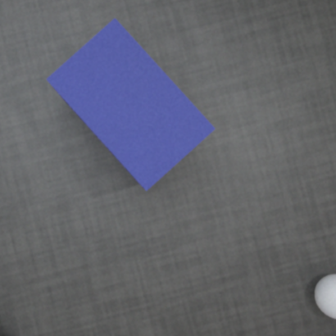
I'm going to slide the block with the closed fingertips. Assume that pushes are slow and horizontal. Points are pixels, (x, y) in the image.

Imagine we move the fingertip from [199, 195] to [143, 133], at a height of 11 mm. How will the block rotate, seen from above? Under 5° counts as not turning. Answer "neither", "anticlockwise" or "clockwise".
neither
